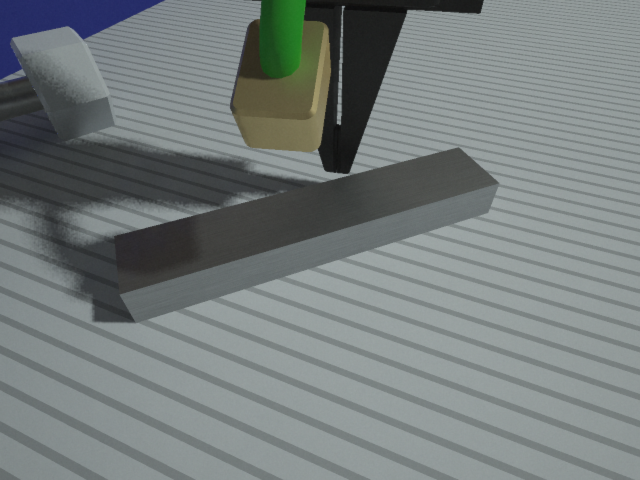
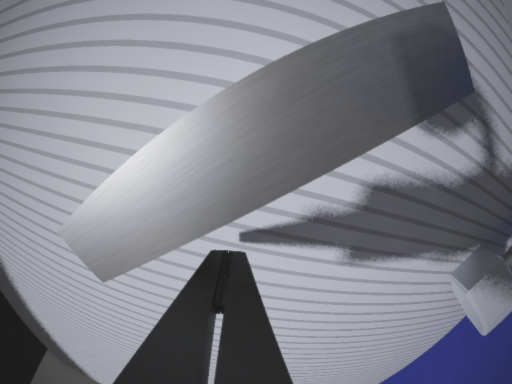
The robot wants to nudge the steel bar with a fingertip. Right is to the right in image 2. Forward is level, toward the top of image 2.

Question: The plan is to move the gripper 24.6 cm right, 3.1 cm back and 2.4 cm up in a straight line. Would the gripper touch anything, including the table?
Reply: Yes
